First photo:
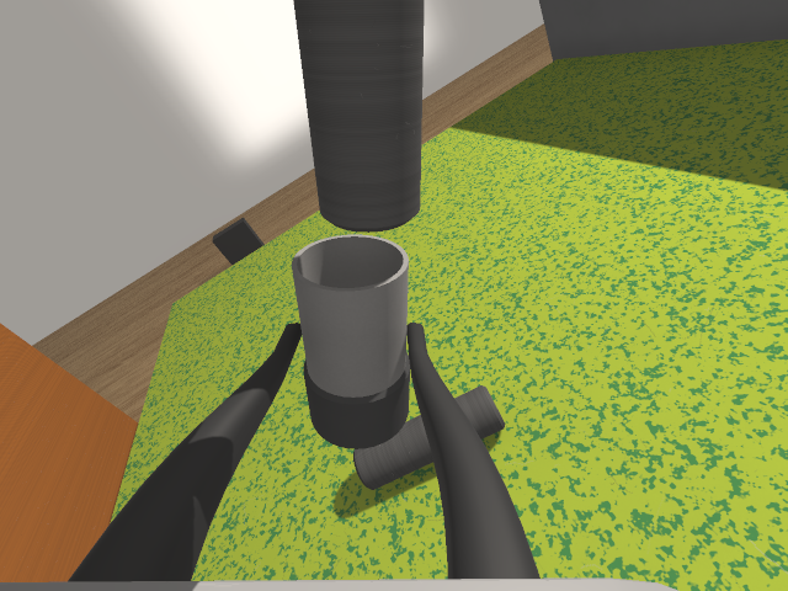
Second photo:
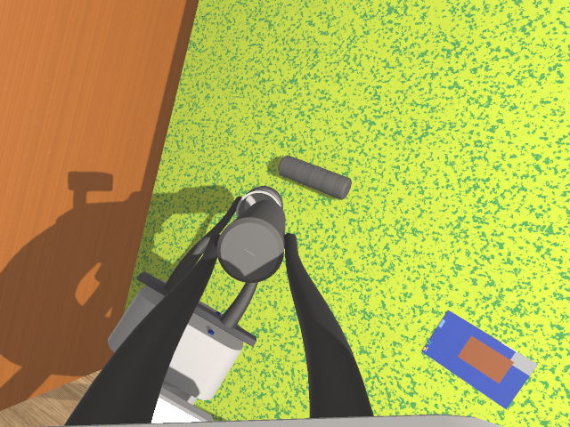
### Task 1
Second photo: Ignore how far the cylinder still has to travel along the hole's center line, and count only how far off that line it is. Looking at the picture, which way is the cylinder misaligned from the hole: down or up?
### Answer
Down
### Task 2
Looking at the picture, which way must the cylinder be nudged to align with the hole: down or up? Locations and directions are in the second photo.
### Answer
Up
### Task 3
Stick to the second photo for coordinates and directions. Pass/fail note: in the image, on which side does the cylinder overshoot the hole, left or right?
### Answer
Right
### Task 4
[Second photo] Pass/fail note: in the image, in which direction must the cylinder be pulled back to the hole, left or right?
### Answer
Left
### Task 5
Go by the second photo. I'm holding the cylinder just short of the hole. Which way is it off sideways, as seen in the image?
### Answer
Right.
